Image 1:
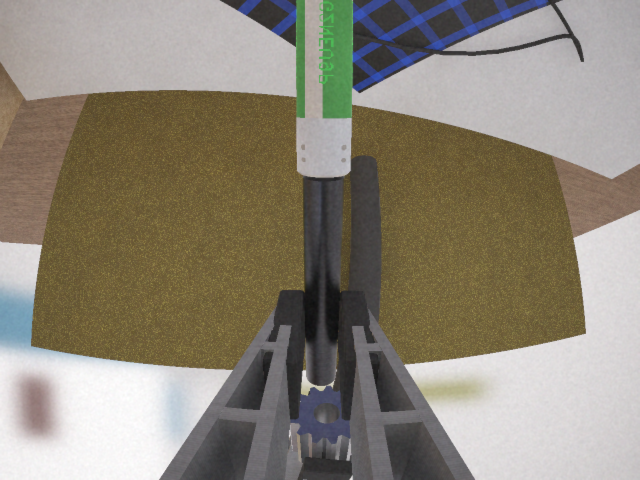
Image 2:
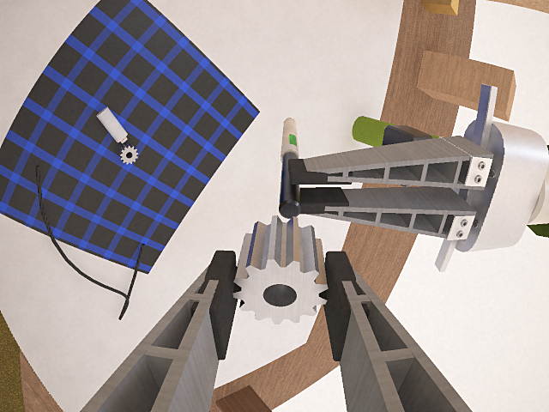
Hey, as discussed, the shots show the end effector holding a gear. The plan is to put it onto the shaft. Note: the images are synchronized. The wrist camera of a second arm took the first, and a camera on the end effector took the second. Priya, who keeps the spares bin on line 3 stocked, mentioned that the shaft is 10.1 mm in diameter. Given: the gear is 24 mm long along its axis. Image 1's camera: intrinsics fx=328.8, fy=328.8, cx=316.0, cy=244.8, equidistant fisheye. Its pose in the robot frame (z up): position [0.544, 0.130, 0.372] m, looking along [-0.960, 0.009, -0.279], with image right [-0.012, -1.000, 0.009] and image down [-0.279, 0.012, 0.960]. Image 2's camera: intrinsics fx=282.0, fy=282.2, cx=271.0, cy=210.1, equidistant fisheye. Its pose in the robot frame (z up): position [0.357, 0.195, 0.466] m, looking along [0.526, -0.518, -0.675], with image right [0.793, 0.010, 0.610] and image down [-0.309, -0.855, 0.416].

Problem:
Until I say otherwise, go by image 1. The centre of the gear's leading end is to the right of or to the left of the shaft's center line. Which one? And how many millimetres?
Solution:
3 mm right
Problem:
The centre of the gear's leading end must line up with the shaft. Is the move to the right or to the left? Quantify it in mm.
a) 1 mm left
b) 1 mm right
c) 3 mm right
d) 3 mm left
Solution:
d
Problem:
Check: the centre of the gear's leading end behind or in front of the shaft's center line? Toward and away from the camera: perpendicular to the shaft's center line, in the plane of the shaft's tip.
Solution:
behind
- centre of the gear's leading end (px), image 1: (326, 412)
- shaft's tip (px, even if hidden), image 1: (320, 377)
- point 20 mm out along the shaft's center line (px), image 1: (320, 411)
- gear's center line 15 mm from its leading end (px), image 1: (325, 432)
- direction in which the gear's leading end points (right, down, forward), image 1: [0.00, -0.91, -0.42]
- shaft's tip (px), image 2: (289, 210)
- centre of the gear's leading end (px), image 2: (282, 249)
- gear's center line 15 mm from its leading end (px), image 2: (280, 276)
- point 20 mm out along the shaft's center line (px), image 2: (289, 236)
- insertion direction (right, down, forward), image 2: [0.06, -0.50, 0.86]
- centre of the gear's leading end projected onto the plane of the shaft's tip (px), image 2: (283, 215)
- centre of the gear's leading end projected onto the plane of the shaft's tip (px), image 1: (328, 371)
